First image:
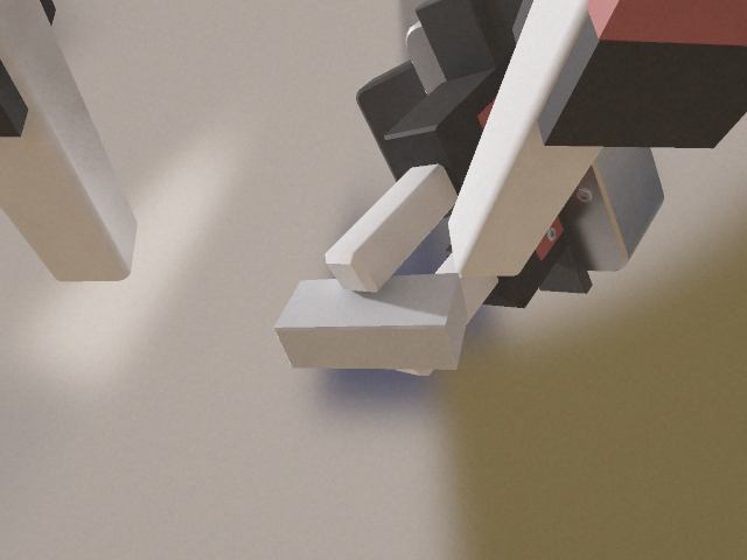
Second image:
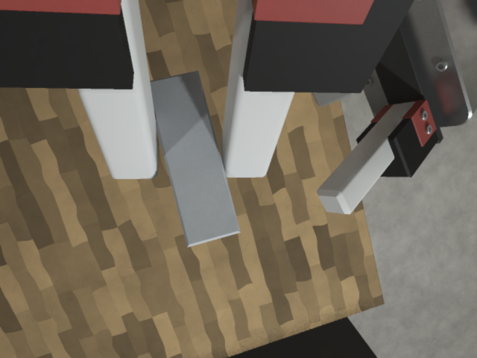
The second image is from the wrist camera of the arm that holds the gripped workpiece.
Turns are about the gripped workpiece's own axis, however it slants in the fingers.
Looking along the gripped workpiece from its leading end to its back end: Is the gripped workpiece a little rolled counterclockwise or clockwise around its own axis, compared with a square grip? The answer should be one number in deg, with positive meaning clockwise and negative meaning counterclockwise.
14

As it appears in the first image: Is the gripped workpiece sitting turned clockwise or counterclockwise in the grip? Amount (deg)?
Clockwise, 14°

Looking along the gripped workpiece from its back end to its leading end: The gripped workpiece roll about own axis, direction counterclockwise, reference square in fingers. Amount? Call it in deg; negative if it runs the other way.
14
